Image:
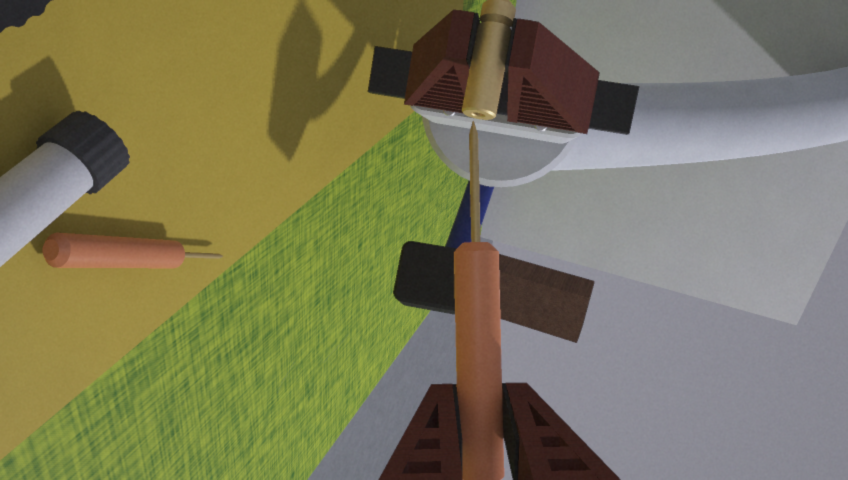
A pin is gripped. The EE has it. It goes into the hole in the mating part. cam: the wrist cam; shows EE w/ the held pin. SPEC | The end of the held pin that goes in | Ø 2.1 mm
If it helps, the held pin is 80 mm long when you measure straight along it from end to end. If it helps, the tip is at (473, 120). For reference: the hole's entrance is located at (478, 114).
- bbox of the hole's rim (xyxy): [472, 112, 484, 116]
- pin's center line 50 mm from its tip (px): (478, 344)
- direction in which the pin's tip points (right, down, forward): [-0.02, -1.00, 0.07]
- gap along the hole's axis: 2 mm
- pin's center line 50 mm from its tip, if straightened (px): (430, 340)
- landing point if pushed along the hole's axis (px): (474, 113)

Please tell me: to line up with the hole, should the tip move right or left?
right
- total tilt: 12°
